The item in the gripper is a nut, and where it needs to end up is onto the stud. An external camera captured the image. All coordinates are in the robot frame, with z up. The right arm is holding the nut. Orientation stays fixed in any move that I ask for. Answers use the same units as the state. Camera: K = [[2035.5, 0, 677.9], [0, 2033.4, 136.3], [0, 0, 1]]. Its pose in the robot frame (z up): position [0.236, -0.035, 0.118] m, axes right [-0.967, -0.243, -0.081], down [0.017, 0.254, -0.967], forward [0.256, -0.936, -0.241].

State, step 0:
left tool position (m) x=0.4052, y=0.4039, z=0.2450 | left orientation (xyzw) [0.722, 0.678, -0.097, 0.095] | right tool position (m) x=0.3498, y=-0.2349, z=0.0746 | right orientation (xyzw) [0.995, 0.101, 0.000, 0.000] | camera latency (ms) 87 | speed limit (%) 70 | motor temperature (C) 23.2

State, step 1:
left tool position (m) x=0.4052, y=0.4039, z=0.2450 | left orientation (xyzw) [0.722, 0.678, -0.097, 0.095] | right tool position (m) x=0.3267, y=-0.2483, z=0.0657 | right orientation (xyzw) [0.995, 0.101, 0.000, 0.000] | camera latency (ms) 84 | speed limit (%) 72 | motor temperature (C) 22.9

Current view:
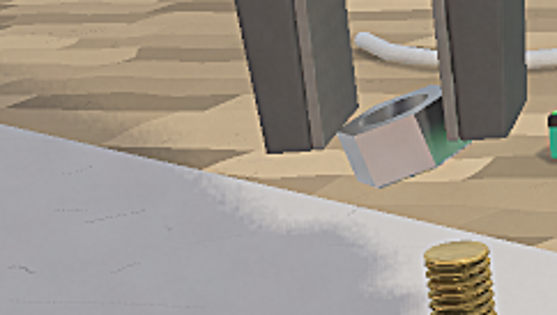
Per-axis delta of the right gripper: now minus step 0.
x=-0.0231, y=-0.0134, z=-0.0089
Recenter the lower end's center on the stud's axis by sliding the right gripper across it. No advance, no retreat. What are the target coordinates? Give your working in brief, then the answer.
Now at x=0.3267, y=-0.2483, z=0.0657
Move by x=-0.0033, y=-0.0009, z=0.0000
x: 0.3267 - 0.0033 = 0.3234
y: -0.2483 - 0.0009 = -0.2492
z: 0.0657 + 0.0000 = 0.0657
=> x=0.3234, y=-0.2492, z=0.0657
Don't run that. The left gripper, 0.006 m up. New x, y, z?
x=0.4052, y=0.4039, z=0.2510
